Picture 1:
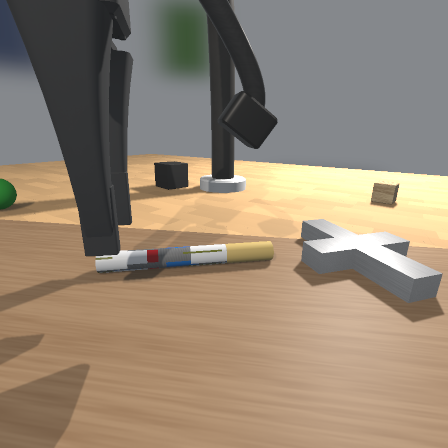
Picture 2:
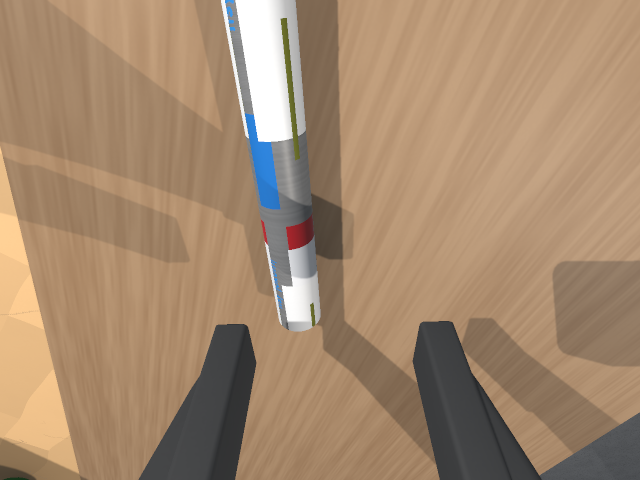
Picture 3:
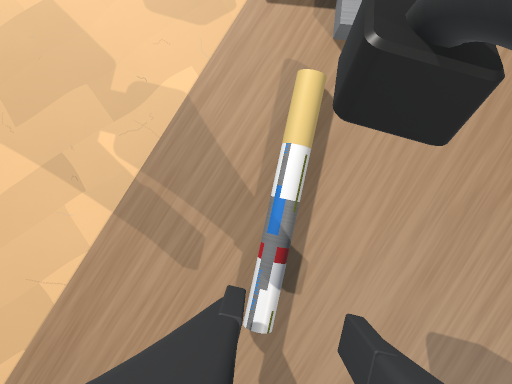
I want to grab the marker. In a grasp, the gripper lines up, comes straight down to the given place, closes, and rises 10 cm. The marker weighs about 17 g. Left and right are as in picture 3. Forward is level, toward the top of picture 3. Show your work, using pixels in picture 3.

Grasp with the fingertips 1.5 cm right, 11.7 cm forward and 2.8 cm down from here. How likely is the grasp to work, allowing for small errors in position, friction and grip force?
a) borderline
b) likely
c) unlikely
Open fingertips: [271, 79] and [356, 99]
Their height above the table: 0.6 cm
Way in: clear.
The fingers overlap it by 1.0 cm from their tips.
Width at the pads: 1.5 cm
Once gripped, the pads press on it head-on.
Weight: about 17 g
Center of mass: [285, 199], 6.4 cm horizontally from the middle of where it's gripped
The pads can hold that.
Answer: b
